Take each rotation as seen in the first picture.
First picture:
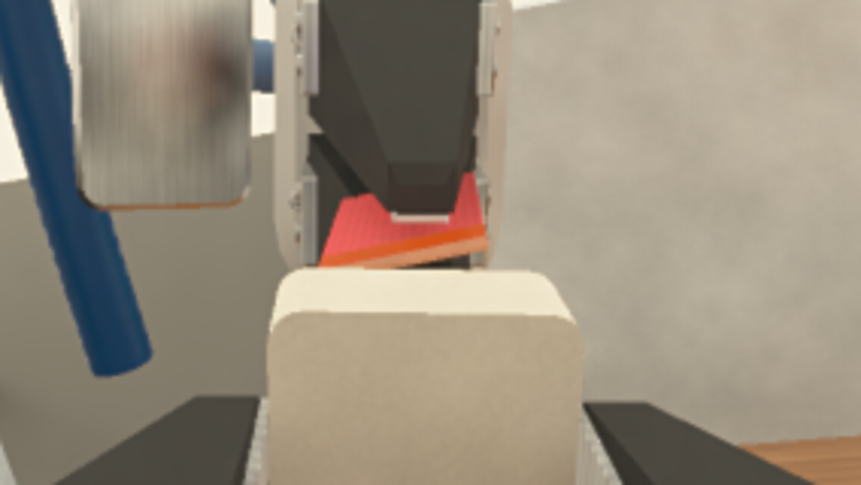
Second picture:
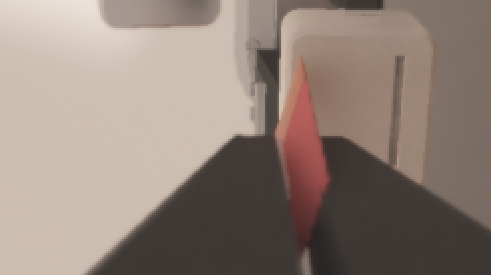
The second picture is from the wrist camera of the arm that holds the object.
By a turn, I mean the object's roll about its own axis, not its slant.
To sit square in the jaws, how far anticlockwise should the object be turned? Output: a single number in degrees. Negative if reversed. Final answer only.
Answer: -14

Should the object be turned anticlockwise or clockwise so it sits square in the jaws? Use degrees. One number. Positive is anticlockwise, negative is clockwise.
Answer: -14

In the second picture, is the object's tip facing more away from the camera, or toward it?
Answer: Away
